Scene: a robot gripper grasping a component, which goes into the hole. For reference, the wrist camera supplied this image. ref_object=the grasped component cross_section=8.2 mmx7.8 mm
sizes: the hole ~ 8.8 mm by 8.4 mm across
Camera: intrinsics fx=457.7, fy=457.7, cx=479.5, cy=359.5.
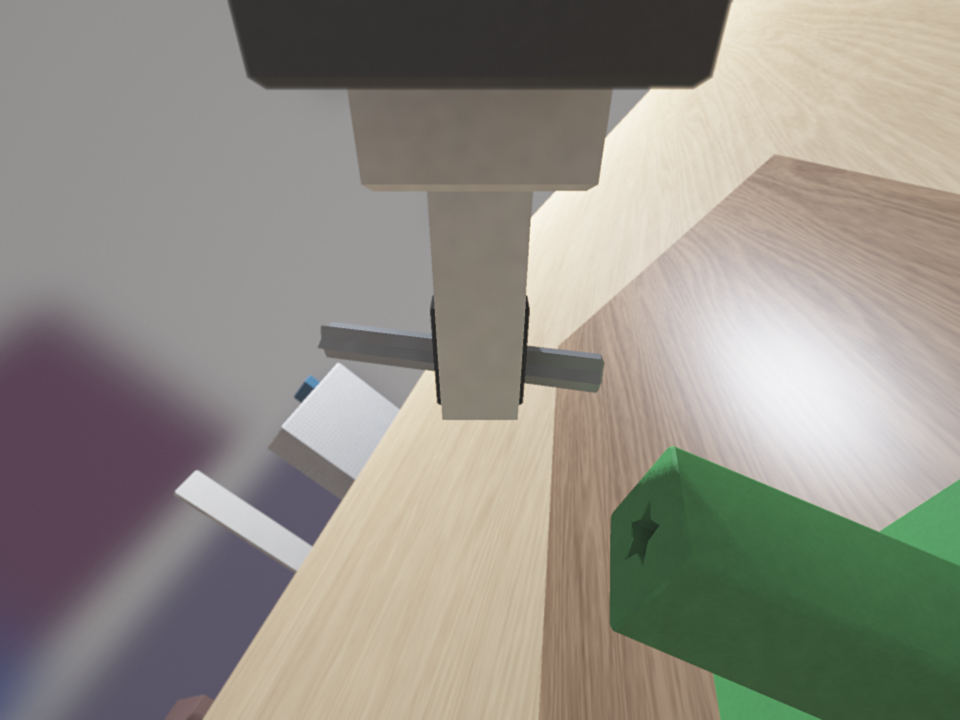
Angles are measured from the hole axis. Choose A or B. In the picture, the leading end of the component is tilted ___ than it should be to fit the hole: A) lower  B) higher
B

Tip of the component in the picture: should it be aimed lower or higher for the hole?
lower

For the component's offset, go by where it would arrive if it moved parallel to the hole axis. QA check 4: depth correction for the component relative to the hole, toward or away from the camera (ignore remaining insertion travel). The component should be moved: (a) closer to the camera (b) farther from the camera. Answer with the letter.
a

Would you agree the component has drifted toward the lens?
No

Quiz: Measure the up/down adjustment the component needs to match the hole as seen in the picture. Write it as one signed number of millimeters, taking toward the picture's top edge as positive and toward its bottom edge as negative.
-22 mm

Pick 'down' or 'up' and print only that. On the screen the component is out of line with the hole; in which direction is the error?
up

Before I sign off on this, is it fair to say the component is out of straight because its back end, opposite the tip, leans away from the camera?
Yes
